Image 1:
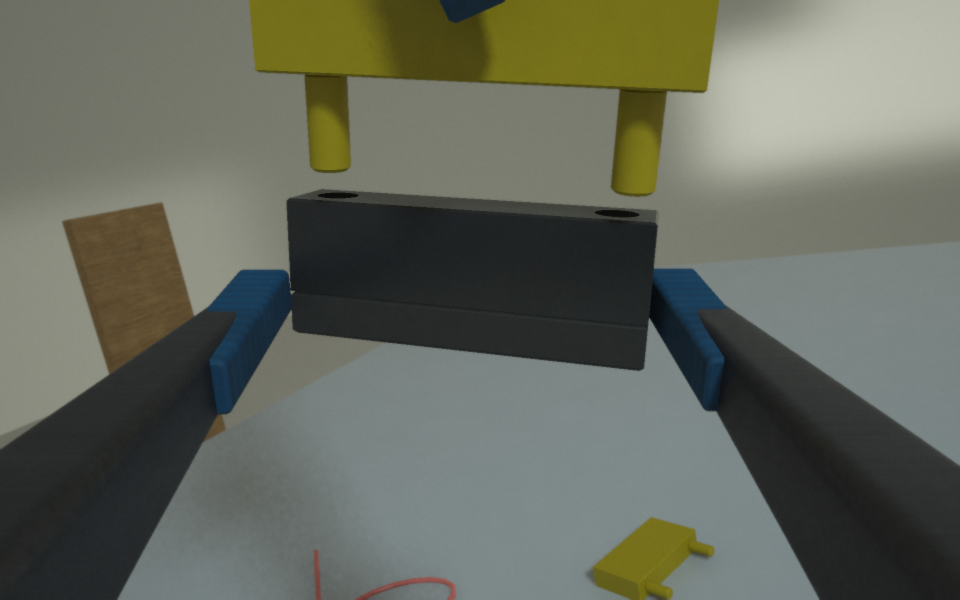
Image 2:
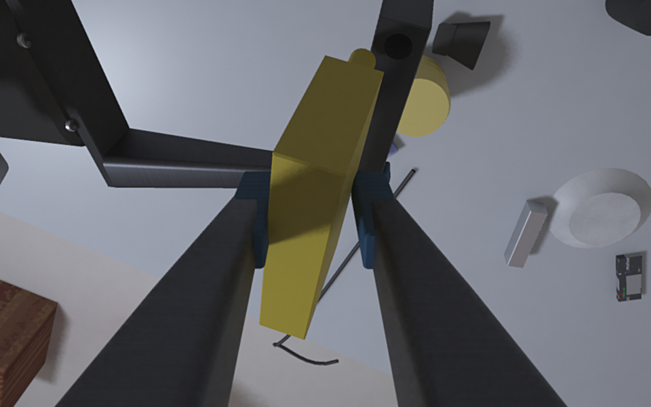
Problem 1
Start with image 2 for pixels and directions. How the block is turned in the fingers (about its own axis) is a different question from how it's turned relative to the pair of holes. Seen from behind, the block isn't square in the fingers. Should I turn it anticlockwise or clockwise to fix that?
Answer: anticlockwise

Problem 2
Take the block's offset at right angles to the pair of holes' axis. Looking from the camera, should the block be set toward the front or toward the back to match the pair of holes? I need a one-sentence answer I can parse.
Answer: It should be set toward the front.

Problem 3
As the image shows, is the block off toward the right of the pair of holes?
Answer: No

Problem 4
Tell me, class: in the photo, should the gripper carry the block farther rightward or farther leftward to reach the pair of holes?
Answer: It should carry it farther rightward.

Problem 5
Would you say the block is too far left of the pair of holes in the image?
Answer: Yes

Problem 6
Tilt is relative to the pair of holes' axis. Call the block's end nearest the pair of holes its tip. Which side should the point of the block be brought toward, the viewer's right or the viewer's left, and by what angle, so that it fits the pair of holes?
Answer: The viewer's left, 5.4°

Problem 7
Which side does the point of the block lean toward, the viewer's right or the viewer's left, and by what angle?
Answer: The viewer's right, 5.4°

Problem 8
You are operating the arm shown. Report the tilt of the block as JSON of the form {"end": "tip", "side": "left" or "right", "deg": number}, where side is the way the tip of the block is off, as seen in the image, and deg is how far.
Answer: {"end": "tip", "side": "right", "deg": 5.4}
